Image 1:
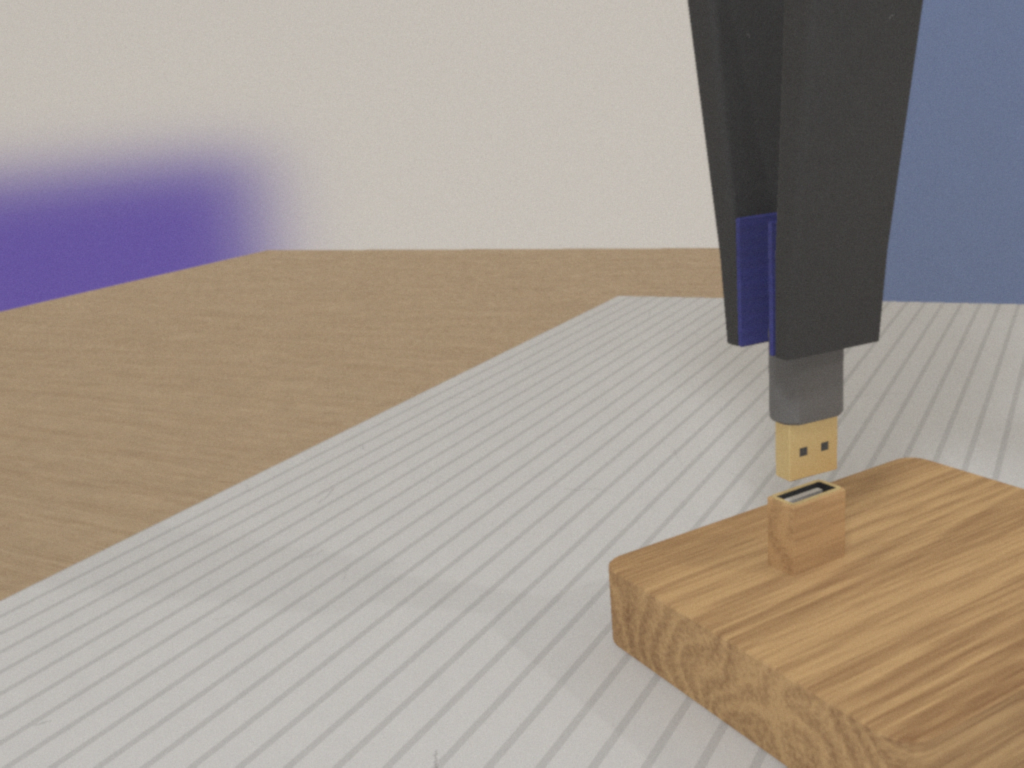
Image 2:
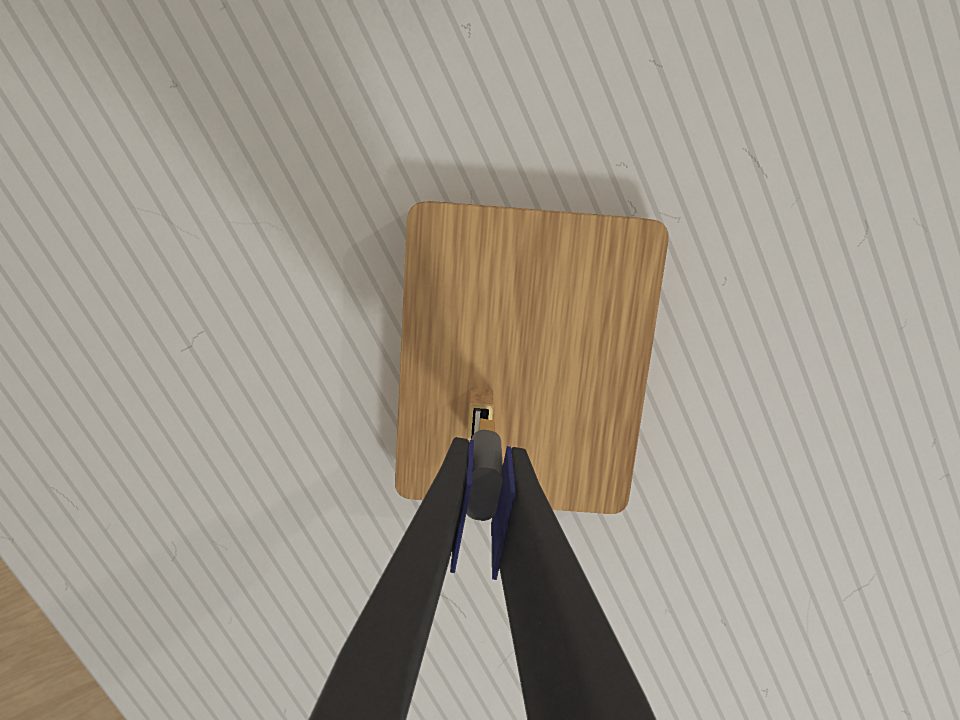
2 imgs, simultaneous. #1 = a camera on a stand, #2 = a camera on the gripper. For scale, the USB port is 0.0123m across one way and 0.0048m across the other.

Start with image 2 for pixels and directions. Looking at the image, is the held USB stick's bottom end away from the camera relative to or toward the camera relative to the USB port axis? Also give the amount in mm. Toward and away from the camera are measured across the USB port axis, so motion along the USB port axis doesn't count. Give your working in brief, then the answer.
Image 2: tip at [483, 437], USB port at [479, 427]
Image 1: tip at [806, 472], USB port at [806, 492]
Let g be the gap along the axis, d the offset away from image 2's camera, and s the offset to the right in image 2
s ≈ 1.3 mm
In image 2 it looks 3.1 mm out along the axis: 0.36 g + 0.93 d - 0.01 s = 3.1
In image 1 it looks 3.9 mm out along the axis: 0.93 g - 0.29 d - 0.25 s = 3.9
Solving: g = 5.0 mm, d = 1.4 mm
Final answer: Away, 1.4 mm

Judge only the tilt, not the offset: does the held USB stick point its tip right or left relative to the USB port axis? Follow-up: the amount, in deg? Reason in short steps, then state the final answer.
Tip at [483, 437]
30 mm back along its center line: [483, 483]
If it were straight, that would be at [483, 483]
The difference has a component of 0.0 px right
At about 3.99 px/mm, that's 0.0 / 3.99 = 0.0 mm
Its back end leans asin(0.0 / 30) = 0° that way
Final answer: 0°

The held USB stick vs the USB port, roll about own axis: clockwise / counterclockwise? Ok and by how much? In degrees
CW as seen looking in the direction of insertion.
Clockwise, 6°
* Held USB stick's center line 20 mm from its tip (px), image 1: [806, 376]
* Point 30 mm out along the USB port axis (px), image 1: [805, 349]
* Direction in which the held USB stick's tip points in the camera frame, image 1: [0.08, 0.96, 0.27]
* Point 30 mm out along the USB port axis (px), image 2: [478, 469]
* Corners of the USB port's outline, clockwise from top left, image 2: [473, 407], [489, 408], [486, 446], [470, 445]
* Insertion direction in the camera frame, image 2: [0.01, -0.26, 0.97]
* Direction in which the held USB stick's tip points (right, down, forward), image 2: [0.01, -0.26, 0.97]
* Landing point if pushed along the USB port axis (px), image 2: [483, 431]
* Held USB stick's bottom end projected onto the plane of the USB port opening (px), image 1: [806, 495]

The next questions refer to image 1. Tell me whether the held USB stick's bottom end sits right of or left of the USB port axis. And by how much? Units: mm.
0.0 mm

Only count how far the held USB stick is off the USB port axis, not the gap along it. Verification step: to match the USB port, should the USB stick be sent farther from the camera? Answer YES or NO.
YES

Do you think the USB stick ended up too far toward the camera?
Yes
